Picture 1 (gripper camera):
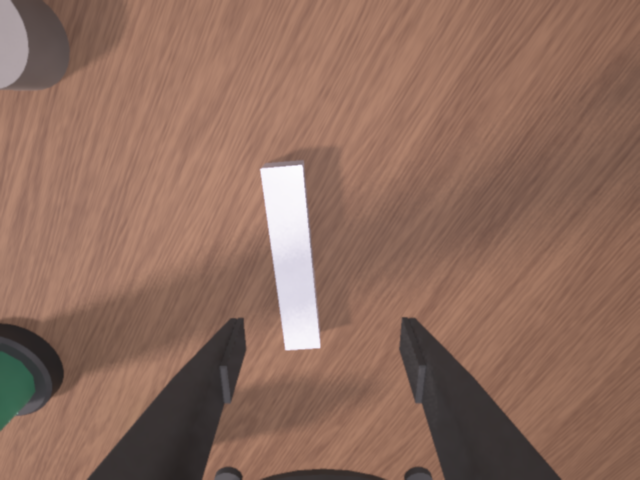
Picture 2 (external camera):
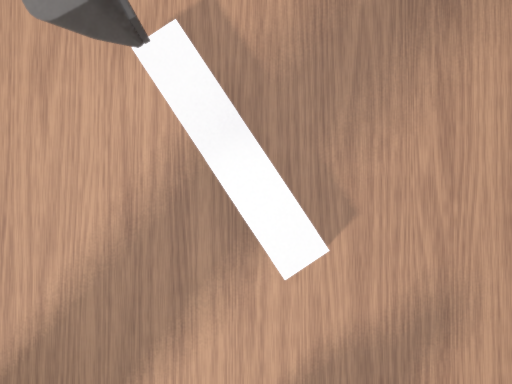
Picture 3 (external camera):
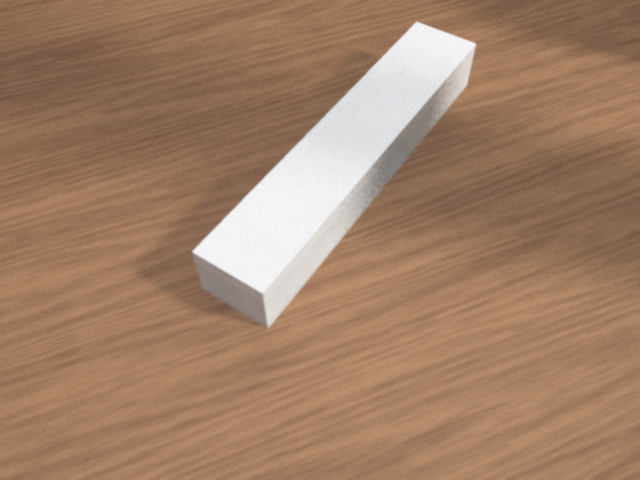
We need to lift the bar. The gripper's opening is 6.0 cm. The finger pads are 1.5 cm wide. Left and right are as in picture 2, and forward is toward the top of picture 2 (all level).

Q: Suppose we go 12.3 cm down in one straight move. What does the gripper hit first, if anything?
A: Nothing
